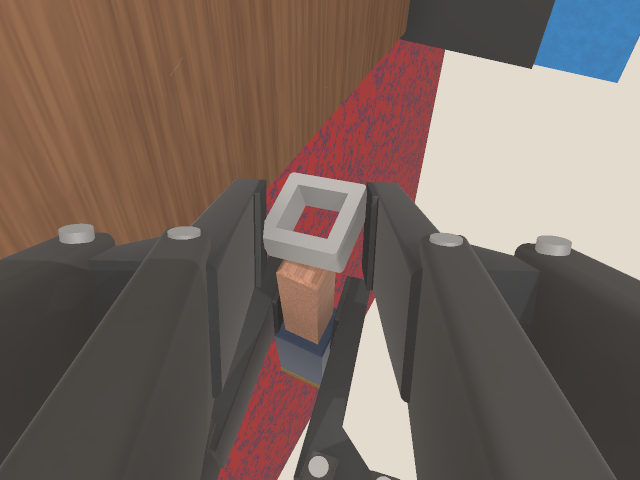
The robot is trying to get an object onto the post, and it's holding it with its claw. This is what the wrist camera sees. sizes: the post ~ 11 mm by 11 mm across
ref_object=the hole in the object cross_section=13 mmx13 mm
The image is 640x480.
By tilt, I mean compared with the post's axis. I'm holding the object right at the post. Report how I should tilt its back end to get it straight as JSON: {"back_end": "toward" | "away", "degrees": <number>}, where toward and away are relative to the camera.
{"back_end": "toward", "degrees": 6}

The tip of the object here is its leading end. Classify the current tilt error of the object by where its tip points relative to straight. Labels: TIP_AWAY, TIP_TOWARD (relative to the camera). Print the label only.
TIP_TOWARD

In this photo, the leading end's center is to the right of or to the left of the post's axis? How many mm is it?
3.3 mm right

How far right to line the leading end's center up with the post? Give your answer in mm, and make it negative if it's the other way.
-3.3

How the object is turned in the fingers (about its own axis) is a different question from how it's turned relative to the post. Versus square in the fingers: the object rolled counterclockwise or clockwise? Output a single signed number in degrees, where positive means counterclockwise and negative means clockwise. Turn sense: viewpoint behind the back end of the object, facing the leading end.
-22

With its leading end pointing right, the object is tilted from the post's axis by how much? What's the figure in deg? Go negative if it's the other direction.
12

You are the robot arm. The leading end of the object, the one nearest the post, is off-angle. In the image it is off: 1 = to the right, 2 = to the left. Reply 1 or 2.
1

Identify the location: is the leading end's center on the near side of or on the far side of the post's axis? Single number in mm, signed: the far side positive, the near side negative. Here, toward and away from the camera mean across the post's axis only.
6.9

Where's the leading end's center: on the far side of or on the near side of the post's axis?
Far side

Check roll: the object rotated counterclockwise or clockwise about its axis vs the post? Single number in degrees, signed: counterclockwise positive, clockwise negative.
3

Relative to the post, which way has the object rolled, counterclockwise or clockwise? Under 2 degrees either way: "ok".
Counterclockwise
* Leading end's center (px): (319, 230)
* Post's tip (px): (306, 261)
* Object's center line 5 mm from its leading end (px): (314, 218)
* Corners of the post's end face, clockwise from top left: (297, 239), (331, 253), (315, 284), (280, 269)
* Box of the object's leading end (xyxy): [266, 192, 371, 274]
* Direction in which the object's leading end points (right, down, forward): [0.22, 0.56, 0.80]
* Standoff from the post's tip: 2.5 mm
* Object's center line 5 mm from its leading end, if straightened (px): (319, 220)
